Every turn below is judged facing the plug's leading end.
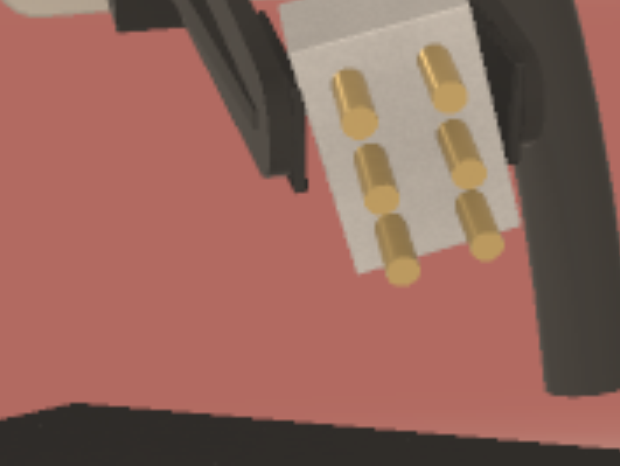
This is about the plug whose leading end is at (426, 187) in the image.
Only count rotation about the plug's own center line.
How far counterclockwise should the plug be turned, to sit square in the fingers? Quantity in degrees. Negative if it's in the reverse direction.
-14
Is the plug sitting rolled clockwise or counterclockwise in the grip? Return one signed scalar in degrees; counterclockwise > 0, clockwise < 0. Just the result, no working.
+14
